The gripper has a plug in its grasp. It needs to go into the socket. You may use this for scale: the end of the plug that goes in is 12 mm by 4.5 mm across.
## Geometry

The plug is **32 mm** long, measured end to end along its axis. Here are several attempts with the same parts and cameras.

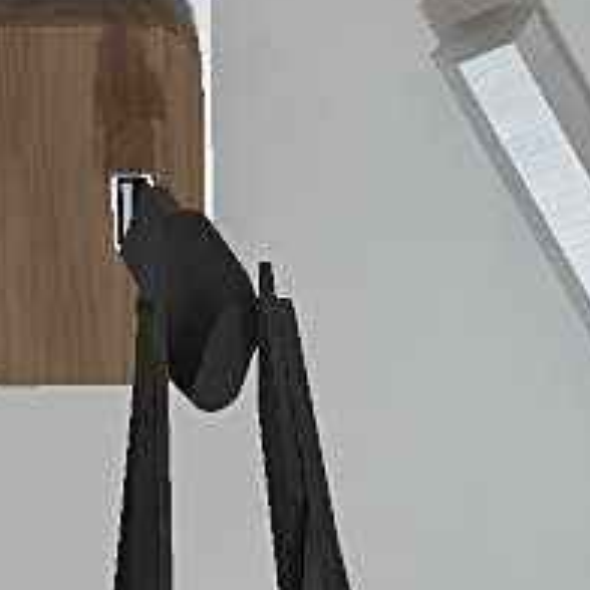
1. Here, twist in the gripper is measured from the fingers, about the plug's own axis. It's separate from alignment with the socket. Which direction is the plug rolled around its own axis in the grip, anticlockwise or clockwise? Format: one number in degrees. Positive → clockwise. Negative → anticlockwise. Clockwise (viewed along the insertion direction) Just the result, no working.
+20

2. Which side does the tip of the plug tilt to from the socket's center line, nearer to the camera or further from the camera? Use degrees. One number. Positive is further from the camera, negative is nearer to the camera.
-1

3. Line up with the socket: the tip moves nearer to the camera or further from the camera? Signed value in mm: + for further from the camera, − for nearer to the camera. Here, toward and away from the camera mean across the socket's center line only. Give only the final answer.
+4.7

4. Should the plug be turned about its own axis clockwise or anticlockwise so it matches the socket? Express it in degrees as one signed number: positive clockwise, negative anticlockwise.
-19
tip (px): (142, 219)
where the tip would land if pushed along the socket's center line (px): (143, 186)

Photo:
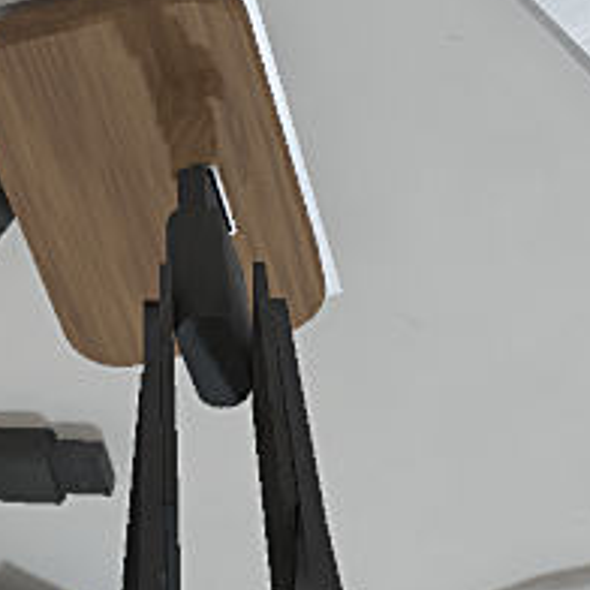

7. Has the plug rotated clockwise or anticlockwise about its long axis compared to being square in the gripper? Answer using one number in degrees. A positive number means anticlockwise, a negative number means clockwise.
+16

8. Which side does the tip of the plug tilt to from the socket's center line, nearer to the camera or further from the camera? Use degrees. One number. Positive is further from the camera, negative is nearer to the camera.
0

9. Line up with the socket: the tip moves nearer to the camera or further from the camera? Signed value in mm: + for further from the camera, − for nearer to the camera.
+1.6

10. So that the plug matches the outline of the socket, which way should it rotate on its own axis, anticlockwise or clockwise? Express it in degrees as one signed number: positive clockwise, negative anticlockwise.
+1
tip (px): (201, 196)
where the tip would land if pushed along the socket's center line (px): (201, 195)

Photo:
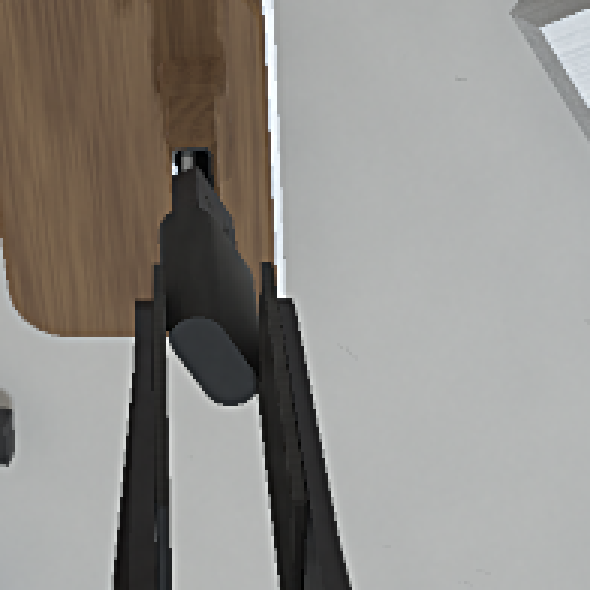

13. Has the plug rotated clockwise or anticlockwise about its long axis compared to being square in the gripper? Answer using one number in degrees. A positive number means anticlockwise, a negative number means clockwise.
+29

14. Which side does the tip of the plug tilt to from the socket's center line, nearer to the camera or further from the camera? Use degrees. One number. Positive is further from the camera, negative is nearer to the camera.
-1

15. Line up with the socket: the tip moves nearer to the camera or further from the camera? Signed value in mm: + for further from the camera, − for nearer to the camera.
-0.7

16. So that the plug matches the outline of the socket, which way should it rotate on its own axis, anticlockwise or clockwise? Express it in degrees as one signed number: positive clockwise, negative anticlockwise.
+26
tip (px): (202, 196)
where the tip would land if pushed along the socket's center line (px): (202, 189)
